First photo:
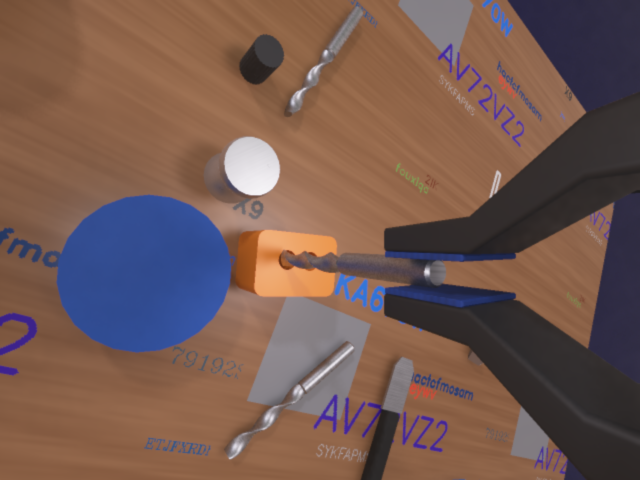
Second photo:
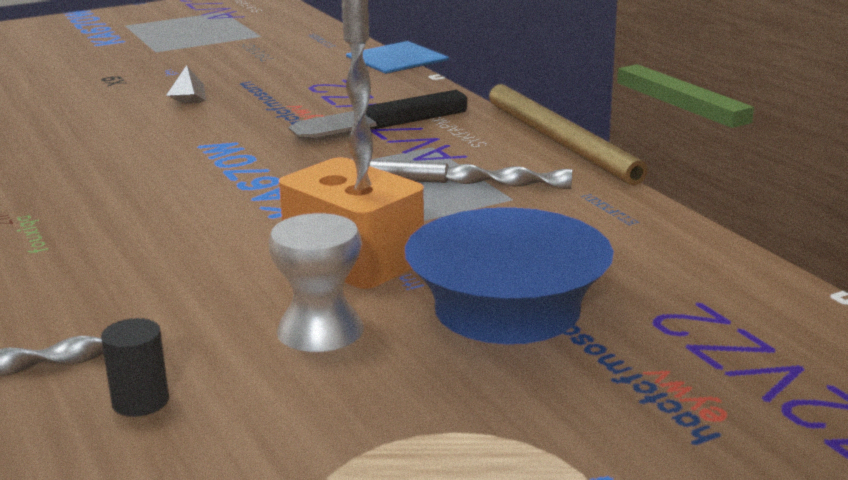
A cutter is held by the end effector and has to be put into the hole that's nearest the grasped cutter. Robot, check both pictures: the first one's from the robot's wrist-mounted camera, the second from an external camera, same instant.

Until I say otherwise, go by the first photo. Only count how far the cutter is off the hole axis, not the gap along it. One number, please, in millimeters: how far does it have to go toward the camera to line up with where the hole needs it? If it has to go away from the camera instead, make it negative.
-3.7 mm
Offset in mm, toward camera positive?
3.7 mm
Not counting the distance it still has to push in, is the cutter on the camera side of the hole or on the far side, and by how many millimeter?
On the camera side, 3.7 mm.
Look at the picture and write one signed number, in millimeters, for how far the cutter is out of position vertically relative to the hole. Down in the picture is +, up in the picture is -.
-1.1 mm
